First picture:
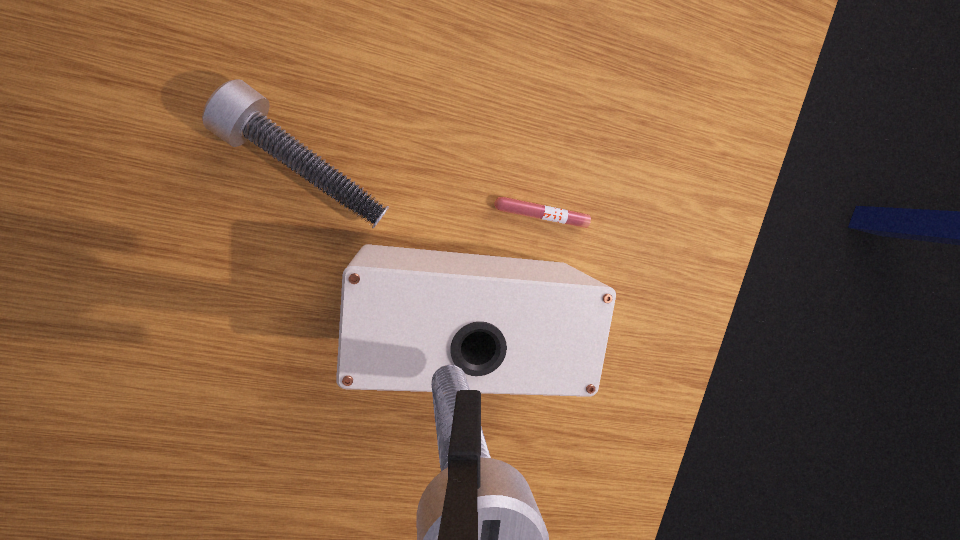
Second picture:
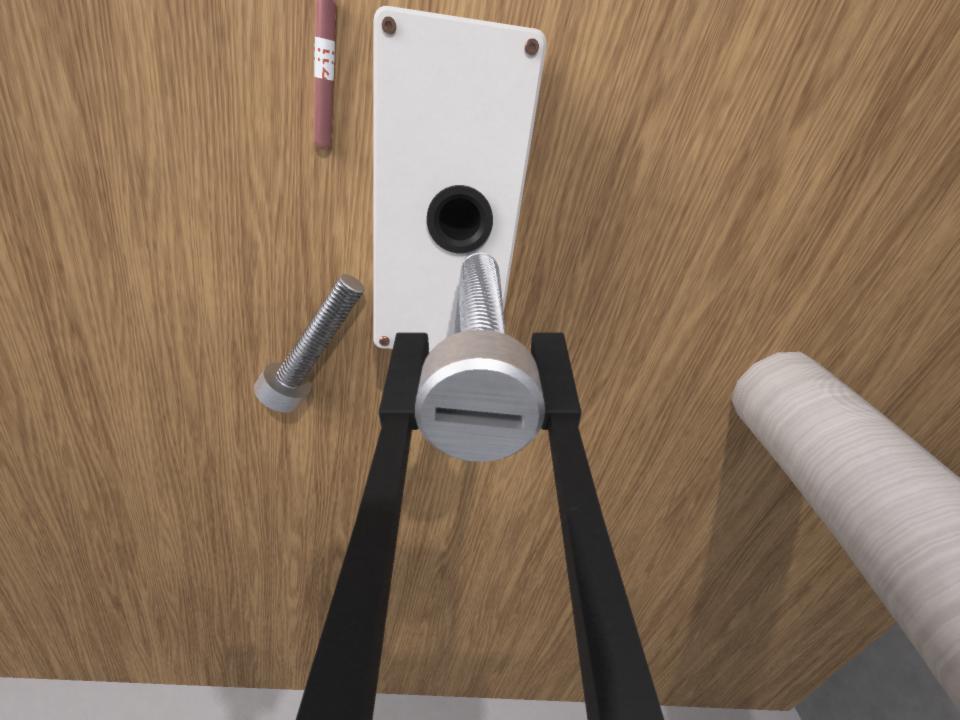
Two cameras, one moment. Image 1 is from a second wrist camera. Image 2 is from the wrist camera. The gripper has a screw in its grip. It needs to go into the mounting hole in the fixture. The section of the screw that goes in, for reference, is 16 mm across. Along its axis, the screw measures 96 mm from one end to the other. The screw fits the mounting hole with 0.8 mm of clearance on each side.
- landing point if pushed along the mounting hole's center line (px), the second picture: (478, 258)
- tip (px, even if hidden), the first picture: (448, 380)

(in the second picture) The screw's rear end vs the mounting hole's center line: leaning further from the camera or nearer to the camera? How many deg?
0 degrees
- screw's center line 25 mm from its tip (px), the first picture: (454, 407)
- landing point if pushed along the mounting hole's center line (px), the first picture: (446, 366)
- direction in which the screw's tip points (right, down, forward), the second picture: [0.00, -0.52, 0.85]

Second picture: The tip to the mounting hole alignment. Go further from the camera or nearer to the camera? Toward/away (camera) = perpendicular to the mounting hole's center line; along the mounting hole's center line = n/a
nearer
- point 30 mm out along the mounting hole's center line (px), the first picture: (490, 378)

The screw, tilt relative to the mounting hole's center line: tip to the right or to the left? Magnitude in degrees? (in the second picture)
3 degrees right

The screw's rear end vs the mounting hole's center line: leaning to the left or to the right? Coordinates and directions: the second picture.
left
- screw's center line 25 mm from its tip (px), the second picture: (479, 294)
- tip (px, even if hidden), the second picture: (479, 270)
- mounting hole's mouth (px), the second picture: (460, 221)
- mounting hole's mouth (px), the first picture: (479, 350)

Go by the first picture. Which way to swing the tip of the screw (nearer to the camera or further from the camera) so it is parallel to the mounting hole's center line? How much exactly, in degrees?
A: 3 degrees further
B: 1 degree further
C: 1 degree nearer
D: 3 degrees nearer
D

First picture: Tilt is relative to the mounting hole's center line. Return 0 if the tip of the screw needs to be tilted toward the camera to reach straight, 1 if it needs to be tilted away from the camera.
0
